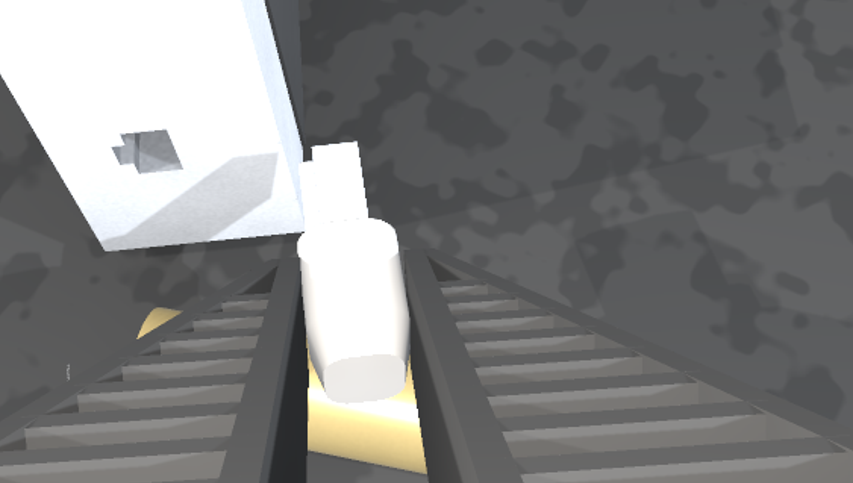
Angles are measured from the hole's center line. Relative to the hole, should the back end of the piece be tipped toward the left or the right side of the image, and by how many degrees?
Toward the left side, 2.6 degrees
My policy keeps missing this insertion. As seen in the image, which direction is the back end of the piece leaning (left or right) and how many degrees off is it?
Right, 2.6 degrees
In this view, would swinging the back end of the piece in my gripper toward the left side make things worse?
No
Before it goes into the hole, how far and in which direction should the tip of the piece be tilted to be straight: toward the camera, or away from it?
8.0° toward the camera
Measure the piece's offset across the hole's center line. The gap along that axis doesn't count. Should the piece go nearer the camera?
No
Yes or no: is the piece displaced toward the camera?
Yes
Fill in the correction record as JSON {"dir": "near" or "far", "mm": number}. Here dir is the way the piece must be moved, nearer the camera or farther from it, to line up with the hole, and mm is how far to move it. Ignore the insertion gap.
{"dir": "far", "mm": 8.5}
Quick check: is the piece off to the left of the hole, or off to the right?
It's off to the right.
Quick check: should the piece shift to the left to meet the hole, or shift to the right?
It should shift to the left.
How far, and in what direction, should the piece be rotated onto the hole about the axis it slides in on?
4.0 degrees counterclockwise
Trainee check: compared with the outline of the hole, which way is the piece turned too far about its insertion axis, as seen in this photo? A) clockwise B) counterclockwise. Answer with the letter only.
A
